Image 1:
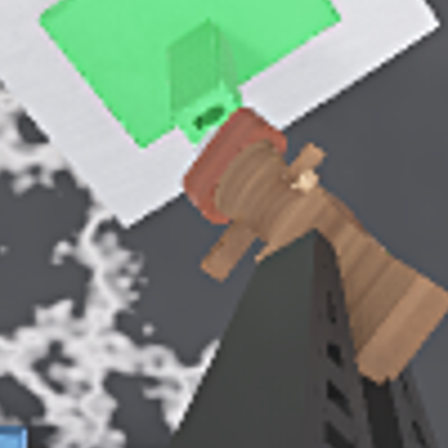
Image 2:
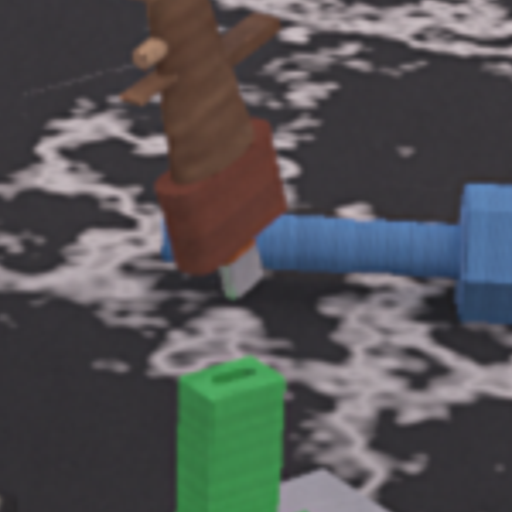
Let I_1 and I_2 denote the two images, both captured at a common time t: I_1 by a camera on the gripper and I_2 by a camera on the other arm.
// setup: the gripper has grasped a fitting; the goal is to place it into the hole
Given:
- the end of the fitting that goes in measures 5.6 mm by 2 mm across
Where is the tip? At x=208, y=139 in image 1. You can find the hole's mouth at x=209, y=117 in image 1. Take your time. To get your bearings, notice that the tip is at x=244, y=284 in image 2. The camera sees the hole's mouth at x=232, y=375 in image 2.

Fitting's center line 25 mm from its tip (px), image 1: x=264, y=195
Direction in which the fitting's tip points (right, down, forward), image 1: [-0.38, -0.16, 0.91]
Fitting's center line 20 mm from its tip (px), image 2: x=207, y=129
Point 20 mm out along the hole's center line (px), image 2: x=237, y=213
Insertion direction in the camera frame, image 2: [-0.06, 0.89, 0.46]
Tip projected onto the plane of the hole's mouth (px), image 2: x=241, y=383
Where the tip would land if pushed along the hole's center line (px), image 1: x=203, y=105
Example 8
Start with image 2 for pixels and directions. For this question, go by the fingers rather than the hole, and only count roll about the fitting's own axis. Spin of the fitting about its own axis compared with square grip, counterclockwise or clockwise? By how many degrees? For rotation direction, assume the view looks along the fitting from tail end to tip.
Hard to tell from this view: probably between 9 deg clockwise and 23 deg counterclockwise. A closer look or another angle would help.
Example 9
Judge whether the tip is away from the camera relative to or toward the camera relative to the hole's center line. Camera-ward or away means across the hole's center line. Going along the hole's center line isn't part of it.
Toward
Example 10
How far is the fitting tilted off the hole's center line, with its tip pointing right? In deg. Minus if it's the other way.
13
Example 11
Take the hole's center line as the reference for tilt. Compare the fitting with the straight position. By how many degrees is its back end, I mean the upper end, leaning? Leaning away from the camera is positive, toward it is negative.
-9°
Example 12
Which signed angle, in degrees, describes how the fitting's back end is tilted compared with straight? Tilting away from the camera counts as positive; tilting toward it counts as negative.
-9°
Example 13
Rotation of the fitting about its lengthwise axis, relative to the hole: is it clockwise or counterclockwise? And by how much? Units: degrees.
Can't tell exactly from this view: probably between 4 deg counterclockwise and 36 deg counterclockwise. I'd look again from closer, or from another side.
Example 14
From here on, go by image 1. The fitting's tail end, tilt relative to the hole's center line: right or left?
Right
